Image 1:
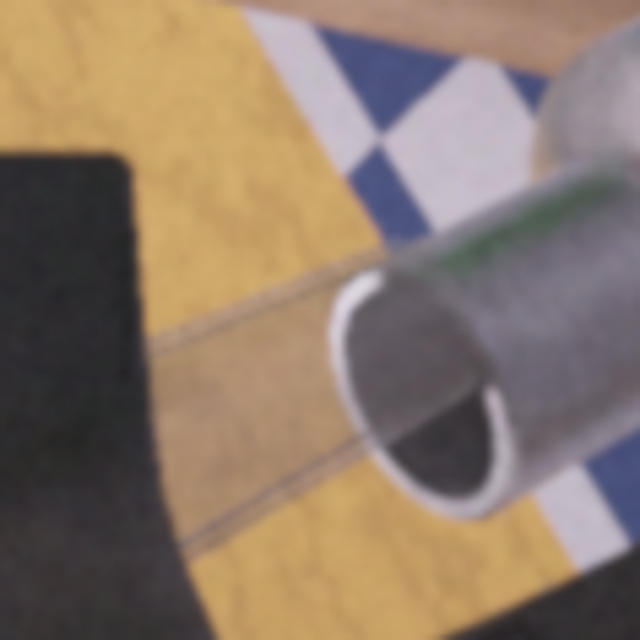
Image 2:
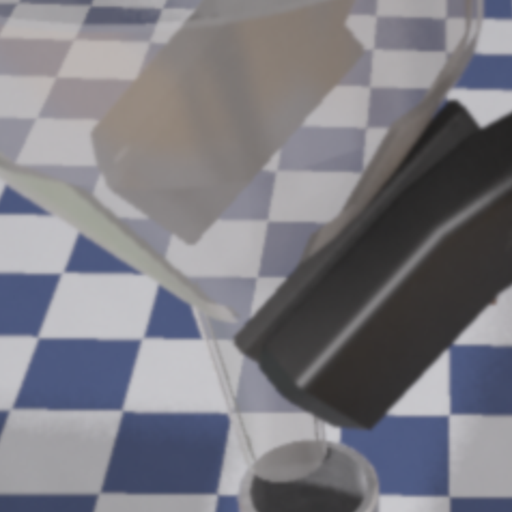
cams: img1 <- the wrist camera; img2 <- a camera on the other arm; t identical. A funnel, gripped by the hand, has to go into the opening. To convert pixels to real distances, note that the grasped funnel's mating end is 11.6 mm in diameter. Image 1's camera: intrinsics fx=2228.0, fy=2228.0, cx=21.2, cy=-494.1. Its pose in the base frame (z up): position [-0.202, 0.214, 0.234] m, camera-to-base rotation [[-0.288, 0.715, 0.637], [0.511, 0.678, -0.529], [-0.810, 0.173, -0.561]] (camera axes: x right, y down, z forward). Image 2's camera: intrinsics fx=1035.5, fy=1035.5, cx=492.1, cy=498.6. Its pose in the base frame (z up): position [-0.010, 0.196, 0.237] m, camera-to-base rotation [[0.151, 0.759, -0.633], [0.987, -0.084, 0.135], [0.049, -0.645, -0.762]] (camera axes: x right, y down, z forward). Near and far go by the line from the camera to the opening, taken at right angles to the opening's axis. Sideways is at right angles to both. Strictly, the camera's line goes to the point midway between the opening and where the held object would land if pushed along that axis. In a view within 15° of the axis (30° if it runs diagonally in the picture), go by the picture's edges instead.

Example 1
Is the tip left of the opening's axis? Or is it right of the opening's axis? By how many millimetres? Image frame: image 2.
left, 1.9 mm

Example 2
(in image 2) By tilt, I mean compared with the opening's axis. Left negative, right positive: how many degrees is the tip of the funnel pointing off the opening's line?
2.0°

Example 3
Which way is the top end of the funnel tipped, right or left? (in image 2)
It's tipped left.
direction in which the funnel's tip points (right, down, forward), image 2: [-0.03, 0.61, 0.80]
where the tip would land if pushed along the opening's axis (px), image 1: (430, 315)
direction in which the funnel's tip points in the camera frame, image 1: [0.84, -0.18, 0.51]

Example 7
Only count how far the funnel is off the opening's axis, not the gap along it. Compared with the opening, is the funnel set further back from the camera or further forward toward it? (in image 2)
Further back

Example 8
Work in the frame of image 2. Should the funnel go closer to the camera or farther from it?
Closer
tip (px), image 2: (285, 449)
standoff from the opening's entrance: 0.4 mm

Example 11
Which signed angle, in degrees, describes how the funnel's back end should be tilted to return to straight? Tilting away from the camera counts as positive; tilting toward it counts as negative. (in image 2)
+2.5°

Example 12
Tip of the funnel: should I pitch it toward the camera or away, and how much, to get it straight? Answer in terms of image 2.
Toward, 2.5°
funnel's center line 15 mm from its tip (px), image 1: (222, 419)
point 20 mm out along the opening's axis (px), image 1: (156, 540)
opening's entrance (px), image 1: (416, 395)
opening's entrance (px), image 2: (308, 487)
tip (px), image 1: (425, 318)
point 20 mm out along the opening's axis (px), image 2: (290, 350)
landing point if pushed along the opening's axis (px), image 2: (285, 452)
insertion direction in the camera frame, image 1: [0.81, -0.17, 0.56]

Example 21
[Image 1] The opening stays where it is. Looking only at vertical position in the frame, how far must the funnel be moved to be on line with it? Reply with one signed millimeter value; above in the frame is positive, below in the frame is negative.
-3.4 mm

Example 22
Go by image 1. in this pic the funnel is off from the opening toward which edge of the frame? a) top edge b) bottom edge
a
